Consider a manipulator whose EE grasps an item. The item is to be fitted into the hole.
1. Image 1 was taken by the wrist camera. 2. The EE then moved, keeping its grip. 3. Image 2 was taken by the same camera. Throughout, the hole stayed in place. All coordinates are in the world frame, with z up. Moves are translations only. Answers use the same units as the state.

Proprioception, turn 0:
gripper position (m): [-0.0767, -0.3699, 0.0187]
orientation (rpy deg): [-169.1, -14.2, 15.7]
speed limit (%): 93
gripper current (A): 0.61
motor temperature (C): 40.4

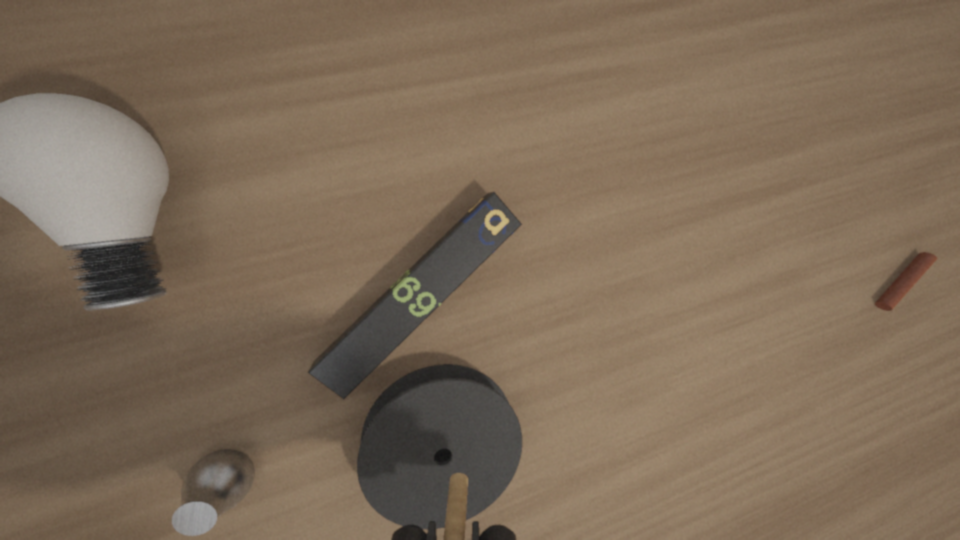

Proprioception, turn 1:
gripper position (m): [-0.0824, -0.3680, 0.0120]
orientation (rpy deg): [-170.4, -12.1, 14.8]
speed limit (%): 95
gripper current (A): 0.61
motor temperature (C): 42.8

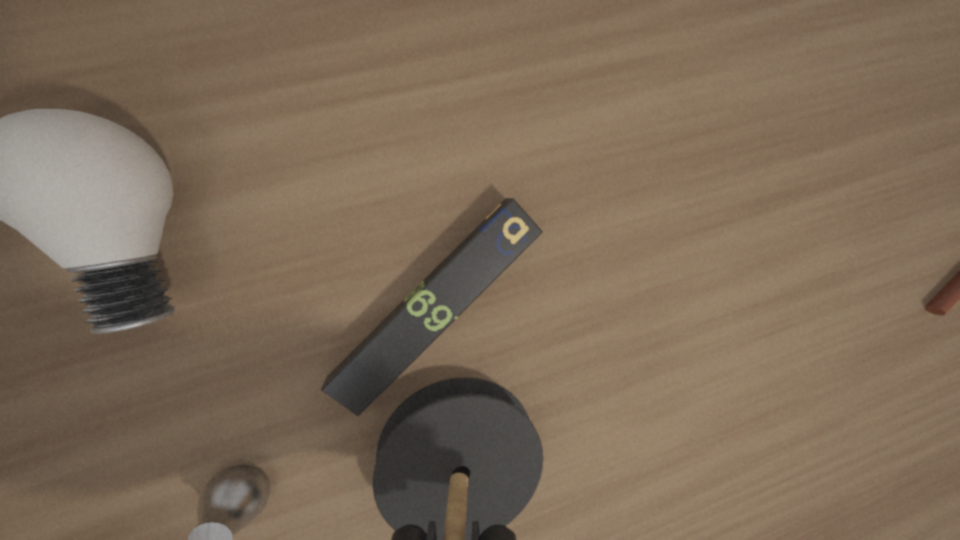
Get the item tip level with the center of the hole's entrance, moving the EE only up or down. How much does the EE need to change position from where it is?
[0.0000, 0.0000, -0.0010]
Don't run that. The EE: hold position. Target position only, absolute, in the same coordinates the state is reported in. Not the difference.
[-0.0824, -0.3680, 0.0120]
